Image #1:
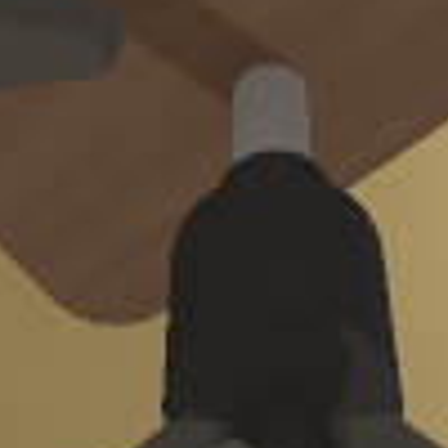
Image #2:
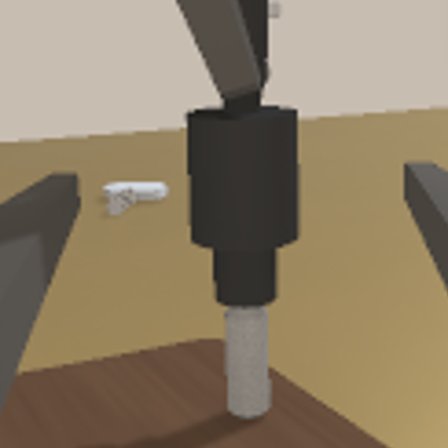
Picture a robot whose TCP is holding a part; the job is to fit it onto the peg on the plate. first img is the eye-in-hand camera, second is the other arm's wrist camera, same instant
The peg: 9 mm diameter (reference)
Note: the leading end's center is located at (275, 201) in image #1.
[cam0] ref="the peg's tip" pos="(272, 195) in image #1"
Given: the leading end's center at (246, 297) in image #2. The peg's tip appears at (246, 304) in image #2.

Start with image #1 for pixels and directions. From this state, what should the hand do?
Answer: It's lined up and straight, so guide it straight on.
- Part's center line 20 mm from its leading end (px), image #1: (278, 299)
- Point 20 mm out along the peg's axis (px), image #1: (275, 292)
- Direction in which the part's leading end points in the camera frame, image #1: [-0.01, -0.54, 0.84]
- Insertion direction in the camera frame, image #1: [-0.01, -0.54, 0.84]
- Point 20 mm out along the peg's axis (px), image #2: (243, 211)
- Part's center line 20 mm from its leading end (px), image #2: (244, 205)
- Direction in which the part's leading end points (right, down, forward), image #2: [0.03, 0.99, 0.13]
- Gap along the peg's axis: 1.3 mm
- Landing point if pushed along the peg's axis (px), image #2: (246, 303)
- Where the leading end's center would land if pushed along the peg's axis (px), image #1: (274, 195)
